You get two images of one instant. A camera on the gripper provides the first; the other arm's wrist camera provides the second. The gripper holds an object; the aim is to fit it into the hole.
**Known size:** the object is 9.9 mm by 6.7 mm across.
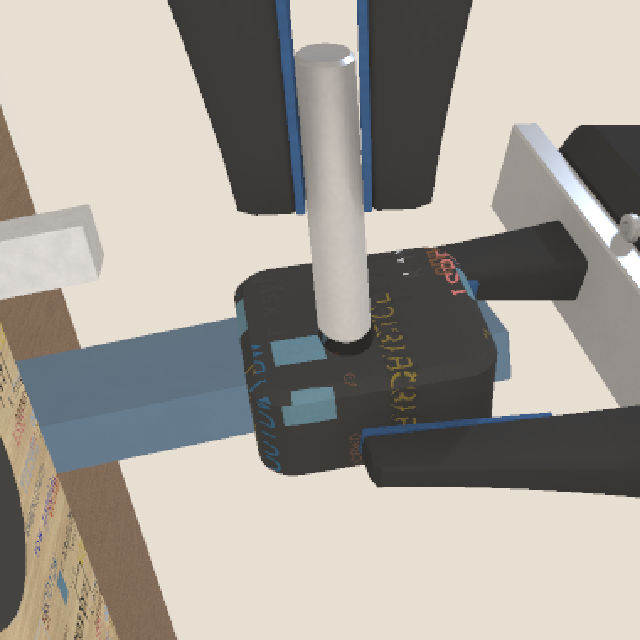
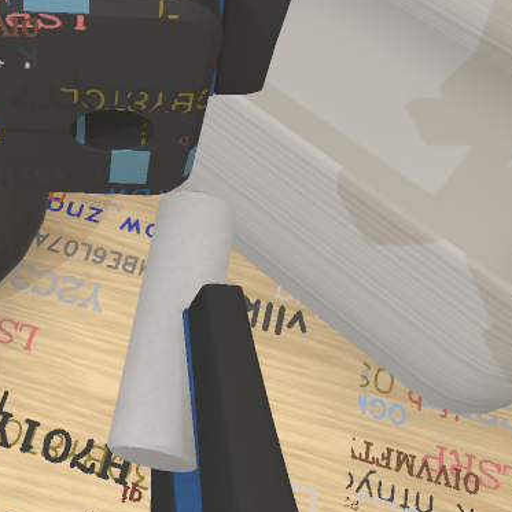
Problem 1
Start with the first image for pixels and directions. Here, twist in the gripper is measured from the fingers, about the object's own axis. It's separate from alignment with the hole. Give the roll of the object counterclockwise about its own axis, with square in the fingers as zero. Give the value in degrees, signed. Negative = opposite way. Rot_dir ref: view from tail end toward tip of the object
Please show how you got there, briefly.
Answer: Across its tip, its midline runs from (322, 328) to (365, 322)
Square in the fingers, that would run from (322, 326) to (366, 324)
So it's rolled about 10° counterclockwise
=> +10
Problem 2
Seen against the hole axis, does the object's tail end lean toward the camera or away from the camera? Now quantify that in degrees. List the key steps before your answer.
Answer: Tip at (344, 325)
30 mm back along its center line: (326, 88)
If it were straight, that would be at (330, 109)
The difference has a component of 25.8 px away from the camera
At about 4.37 px/mm, that's 25.8 / 4.37 = 5.9 mm
Its tail end leans asin(5.9 / 30) = 11° that way, so its tip points toward the camera
=> away, 11°
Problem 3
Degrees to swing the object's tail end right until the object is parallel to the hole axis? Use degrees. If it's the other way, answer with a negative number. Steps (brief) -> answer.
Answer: Tip at (344, 325)
30 mm back along its center line: (326, 88)
If it were straight, that would be at (330, 109)
The difference has a component of 2.4 px left
At about 9.26 px/mm, that's 2.4 / 9.26 = 0.3 mm
Its tail end leans asin(0.3 / 30) = 1° that way, so its tip points right
=> +1
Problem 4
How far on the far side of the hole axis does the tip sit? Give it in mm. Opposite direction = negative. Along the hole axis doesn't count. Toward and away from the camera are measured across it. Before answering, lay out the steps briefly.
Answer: The first image: tip at (344, 325), hole at (345, 329)
The second image: tip at (197, 205), hole at (112, 132)
Let g be the gap along the axis, d the offset away from the first image's camera, and s the offset to the right in the first image
s ≈ -0.1 mm
In the first image it looks 0.5 mm out along the axis: 0.76 g + 0.65 d = 0.5
In the second image it looks 11.1 mm across the axis (right is positive): -0.98 d + 0.18 s = 11.1
Solving: g = 10.4 mm, d = -11.3 mm
=> -11.3
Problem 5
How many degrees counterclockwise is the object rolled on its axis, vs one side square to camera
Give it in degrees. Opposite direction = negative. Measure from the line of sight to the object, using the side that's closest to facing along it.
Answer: +8
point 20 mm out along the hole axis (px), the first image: (337, 213)
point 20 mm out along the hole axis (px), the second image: (111, 259)
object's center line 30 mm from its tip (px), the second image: (158, 424)
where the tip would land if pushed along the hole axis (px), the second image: (193, 143)
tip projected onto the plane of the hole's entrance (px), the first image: (348, 383)
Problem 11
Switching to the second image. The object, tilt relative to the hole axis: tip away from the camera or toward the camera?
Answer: away
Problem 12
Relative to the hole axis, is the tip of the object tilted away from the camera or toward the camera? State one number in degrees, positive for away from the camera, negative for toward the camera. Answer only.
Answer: +2
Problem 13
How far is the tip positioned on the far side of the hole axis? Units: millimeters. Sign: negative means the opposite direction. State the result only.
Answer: +3.0
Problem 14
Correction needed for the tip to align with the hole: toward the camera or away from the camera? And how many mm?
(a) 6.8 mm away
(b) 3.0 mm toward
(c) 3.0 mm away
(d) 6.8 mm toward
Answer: b
